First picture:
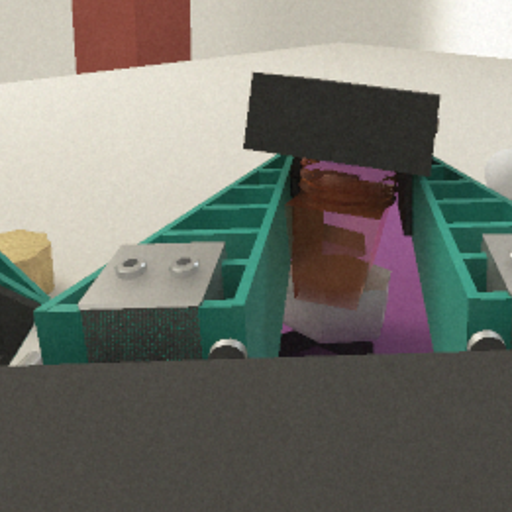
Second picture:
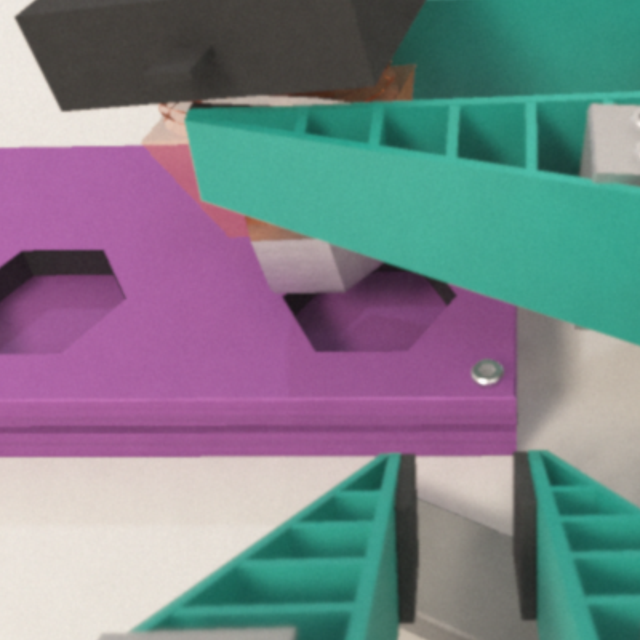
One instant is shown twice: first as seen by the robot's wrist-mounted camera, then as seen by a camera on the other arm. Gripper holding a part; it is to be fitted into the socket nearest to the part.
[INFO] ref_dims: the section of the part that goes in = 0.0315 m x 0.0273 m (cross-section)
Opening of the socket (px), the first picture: (313, 363)
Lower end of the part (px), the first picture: (332, 319)
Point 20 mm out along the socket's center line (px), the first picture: (314, 293)
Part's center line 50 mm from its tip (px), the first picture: (355, 135)
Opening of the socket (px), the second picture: (369, 296)
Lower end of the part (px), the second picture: (331, 253)
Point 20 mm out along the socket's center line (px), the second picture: (357, 221)
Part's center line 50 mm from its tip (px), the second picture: (250, 23)
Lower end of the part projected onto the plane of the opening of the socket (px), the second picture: (336, 282)
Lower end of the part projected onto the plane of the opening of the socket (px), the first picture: (331, 345)
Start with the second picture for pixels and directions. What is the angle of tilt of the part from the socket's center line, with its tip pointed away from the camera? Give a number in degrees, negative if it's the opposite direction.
-8
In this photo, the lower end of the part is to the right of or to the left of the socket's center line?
Left
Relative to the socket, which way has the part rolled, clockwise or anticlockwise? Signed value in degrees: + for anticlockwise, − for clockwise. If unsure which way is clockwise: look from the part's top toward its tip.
-10
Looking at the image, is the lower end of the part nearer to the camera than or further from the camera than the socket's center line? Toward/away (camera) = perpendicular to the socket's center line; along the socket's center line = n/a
Further
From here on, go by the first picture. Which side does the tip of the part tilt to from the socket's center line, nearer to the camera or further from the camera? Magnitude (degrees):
Nearer, 9°
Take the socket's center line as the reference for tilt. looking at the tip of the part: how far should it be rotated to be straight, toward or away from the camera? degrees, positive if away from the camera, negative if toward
+9°
